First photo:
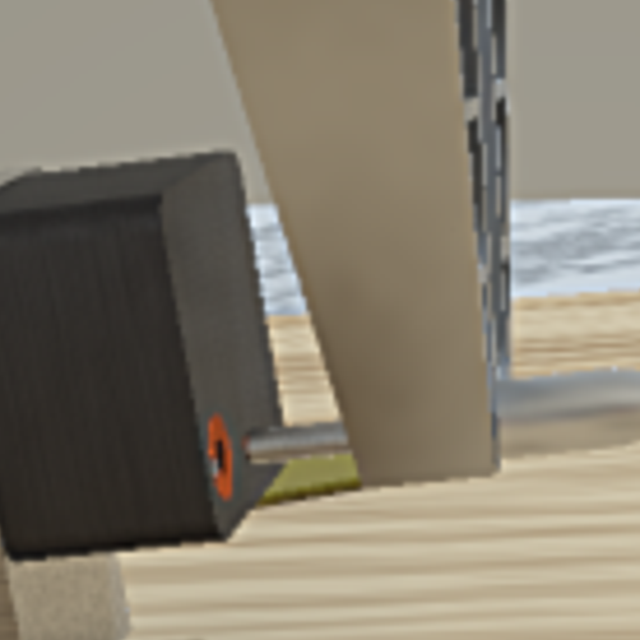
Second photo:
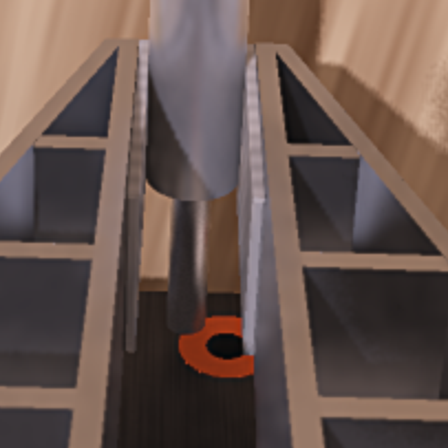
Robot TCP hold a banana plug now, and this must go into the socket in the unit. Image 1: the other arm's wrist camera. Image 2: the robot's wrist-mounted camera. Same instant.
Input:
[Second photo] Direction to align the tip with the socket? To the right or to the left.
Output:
Right

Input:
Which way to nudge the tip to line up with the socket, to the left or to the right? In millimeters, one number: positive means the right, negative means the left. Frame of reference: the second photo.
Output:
4.3

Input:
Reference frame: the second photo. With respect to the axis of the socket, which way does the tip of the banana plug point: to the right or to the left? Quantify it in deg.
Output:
0.0°
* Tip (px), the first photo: (247, 447)
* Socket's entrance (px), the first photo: (220, 457)
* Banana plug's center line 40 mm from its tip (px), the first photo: (582, 411)
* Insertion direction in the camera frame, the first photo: [-0.99, 0.09, 0.13]
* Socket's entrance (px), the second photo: (226, 346)
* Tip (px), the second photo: (185, 327)
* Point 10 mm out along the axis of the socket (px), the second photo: (231, 264)
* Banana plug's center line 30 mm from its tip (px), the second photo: (197, 65)
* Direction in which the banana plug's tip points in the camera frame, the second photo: [-0.04, 0.92, 0.40]
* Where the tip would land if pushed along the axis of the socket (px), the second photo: (184, 344)
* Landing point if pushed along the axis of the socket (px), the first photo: (228, 449)

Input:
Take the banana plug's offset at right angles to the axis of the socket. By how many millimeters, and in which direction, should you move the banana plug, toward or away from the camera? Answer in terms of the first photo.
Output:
4.2 mm toward the camera

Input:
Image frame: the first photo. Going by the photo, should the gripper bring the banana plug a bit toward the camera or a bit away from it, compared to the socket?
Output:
A bit toward the camera, 4.2 mm.
